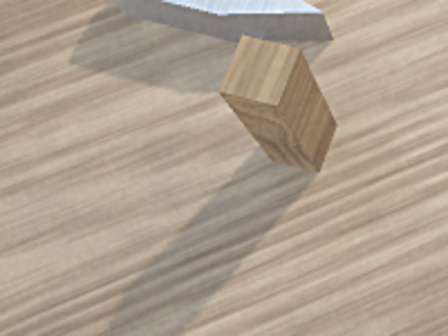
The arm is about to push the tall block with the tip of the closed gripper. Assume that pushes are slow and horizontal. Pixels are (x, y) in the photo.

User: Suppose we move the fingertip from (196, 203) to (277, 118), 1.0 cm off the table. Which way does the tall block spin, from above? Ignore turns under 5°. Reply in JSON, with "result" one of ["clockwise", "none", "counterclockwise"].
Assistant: {"result": "clockwise"}
